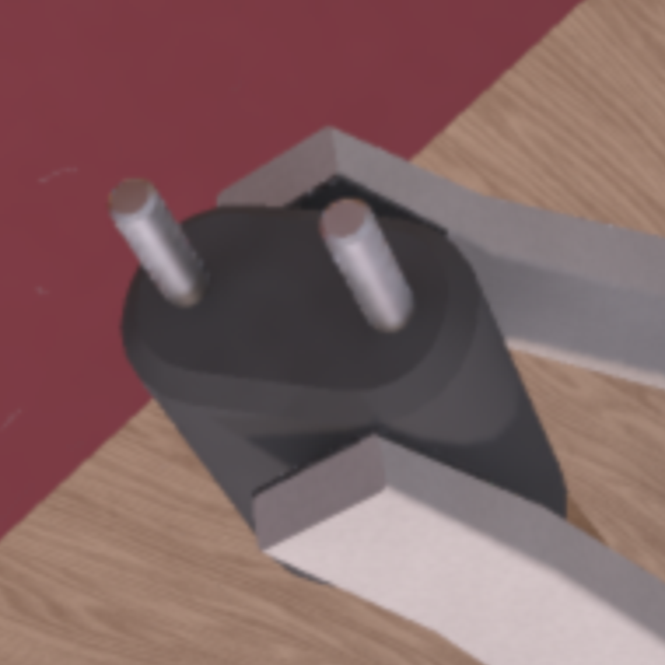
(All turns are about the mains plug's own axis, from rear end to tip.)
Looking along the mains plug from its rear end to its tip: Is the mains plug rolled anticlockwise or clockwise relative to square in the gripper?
anticlockwise
